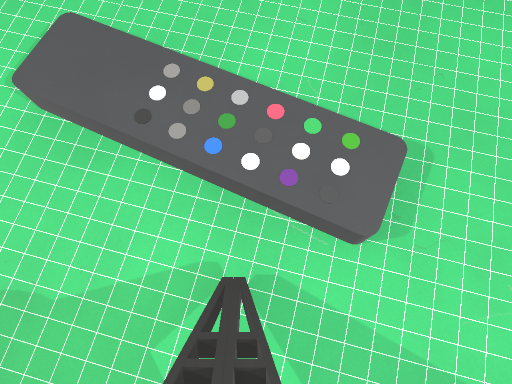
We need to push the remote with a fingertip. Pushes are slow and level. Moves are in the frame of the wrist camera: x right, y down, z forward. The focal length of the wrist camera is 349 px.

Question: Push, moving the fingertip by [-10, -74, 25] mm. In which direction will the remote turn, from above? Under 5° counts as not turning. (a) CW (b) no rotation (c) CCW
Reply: c
